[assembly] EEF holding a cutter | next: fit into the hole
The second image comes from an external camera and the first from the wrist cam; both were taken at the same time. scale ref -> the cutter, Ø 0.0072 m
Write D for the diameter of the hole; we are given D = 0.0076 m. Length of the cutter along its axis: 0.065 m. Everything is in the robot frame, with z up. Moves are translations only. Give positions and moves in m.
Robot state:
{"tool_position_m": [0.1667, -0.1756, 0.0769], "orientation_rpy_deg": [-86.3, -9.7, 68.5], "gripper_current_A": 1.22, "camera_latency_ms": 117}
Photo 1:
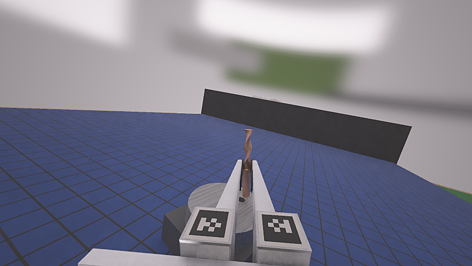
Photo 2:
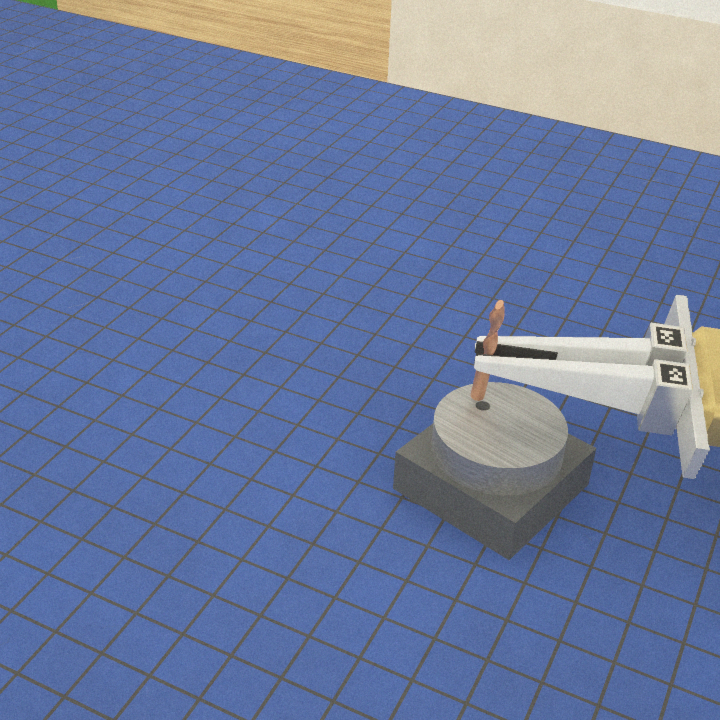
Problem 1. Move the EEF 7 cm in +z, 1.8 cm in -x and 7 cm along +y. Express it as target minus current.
[-0.0180, 0.0700, 0.0700]
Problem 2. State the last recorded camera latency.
117 ms
